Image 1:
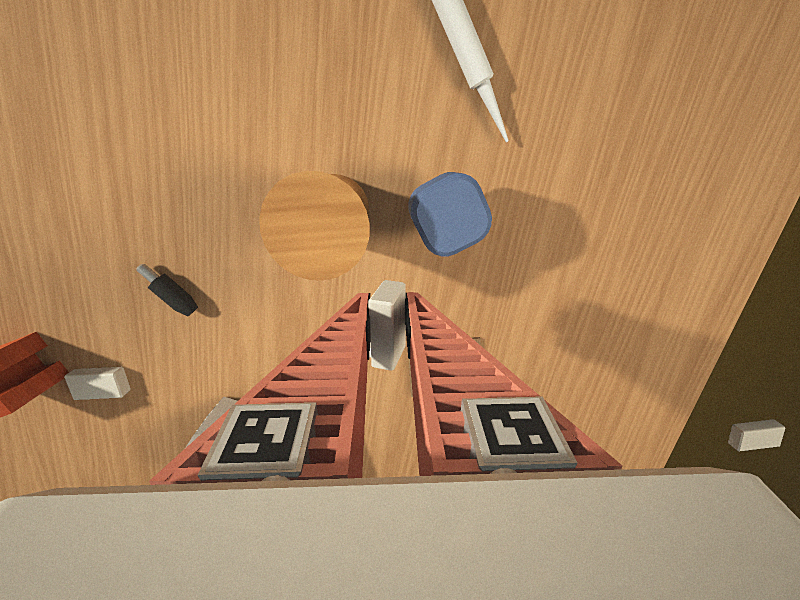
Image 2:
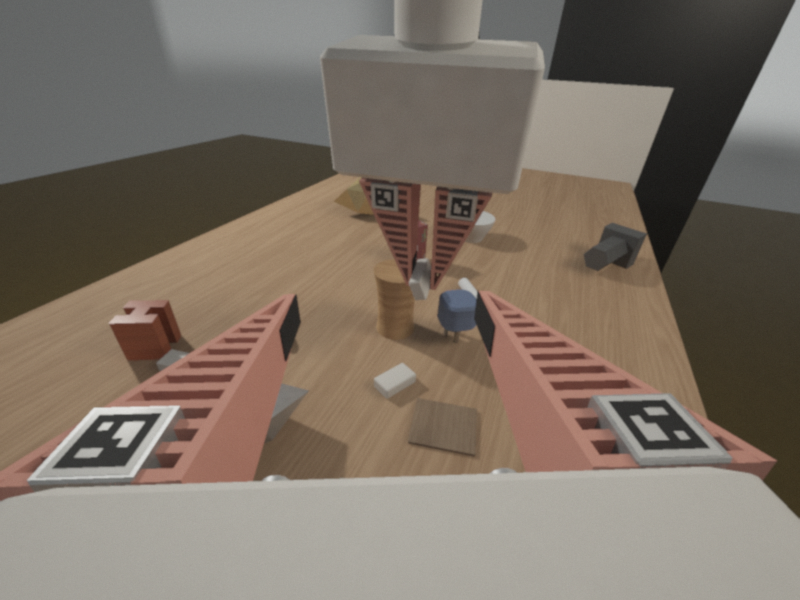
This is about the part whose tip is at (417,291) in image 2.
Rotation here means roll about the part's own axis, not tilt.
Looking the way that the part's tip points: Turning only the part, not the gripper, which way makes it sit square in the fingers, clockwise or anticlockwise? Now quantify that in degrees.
Anticlockwise, 18.6 degrees

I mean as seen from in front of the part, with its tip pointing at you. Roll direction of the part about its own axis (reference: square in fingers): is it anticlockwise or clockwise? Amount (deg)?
Anticlockwise, 18.6 degrees

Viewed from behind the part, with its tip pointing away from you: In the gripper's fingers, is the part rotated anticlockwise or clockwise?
Clockwise
